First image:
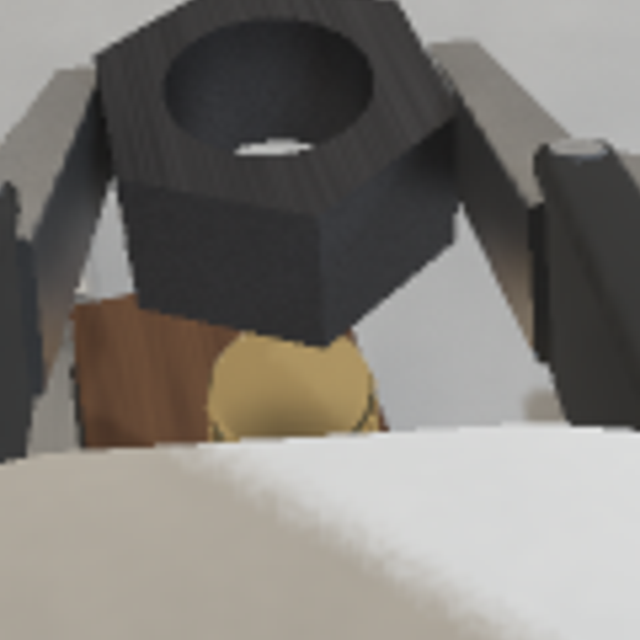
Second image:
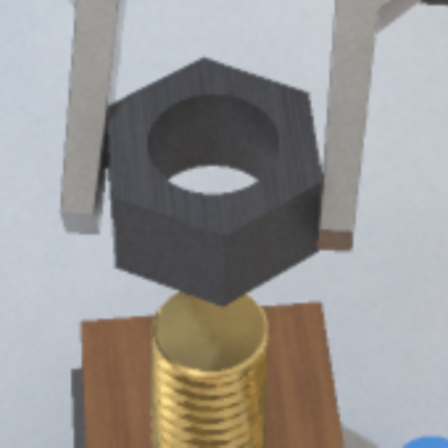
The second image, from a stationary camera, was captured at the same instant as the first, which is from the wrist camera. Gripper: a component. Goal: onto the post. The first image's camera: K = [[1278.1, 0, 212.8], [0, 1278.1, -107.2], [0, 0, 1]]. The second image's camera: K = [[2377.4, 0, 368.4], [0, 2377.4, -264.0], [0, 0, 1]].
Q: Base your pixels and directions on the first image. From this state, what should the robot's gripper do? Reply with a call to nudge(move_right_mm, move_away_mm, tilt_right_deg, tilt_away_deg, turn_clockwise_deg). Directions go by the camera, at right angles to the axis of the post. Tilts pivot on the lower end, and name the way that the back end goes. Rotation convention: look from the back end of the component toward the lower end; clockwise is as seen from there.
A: nudge(0.0, 0.2, 0, 0, 0)
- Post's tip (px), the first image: (290, 385)
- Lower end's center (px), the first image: (277, 209)
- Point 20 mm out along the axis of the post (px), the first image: (283, 284)
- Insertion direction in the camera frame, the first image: [0.08, 0.85, 0.51]
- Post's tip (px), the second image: (210, 326)
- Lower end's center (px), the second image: (212, 215)
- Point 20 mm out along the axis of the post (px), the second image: (211, 262)
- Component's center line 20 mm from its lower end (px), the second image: (213, 144)
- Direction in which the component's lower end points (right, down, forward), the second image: [-0.05, 0.79, 0.62]
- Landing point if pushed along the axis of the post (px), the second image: (210, 326)
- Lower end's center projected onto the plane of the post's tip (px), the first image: (290, 386)
